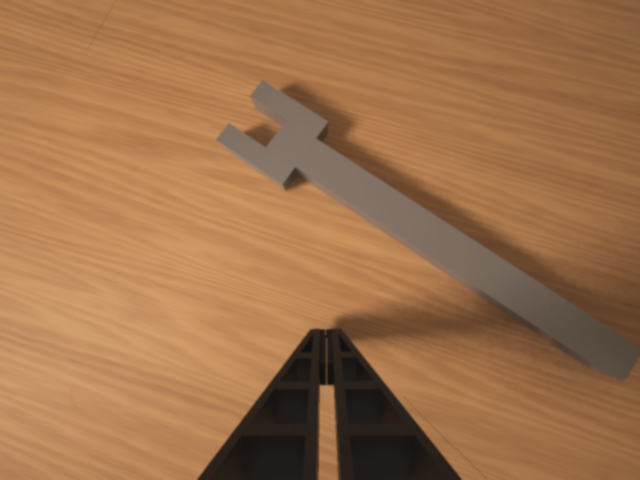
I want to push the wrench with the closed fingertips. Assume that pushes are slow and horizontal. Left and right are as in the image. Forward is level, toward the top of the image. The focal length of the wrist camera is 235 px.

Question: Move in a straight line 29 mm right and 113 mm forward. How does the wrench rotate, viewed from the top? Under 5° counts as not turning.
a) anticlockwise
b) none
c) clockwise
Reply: c

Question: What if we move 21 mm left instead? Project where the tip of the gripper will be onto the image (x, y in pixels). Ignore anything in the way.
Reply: [279, 338]

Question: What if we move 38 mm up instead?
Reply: [326, 379]
